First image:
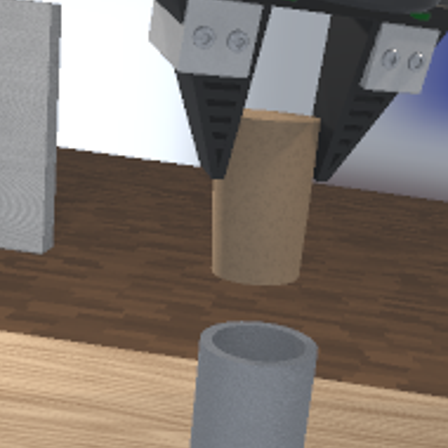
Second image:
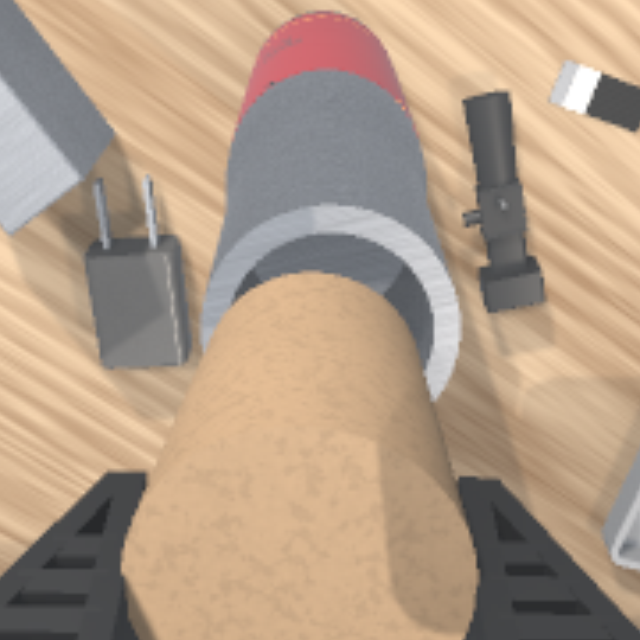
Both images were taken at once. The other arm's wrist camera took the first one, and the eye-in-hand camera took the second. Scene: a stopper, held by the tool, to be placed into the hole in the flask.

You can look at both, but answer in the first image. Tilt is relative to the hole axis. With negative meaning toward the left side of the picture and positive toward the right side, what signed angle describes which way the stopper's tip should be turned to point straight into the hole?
-2°
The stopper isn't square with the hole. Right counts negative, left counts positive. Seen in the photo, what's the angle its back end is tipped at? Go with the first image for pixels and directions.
2°
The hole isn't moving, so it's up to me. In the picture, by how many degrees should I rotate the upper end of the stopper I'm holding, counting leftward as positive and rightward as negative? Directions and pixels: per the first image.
-2°
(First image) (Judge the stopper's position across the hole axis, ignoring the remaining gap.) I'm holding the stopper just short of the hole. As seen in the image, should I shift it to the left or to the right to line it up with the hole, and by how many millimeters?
To the right, 3 mm
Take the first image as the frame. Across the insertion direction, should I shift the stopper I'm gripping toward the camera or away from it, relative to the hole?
I should shift it toward the camera.
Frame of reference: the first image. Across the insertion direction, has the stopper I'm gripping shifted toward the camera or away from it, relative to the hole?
It has shifted away from the camera.
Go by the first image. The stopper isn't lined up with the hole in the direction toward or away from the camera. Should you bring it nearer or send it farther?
Nearer
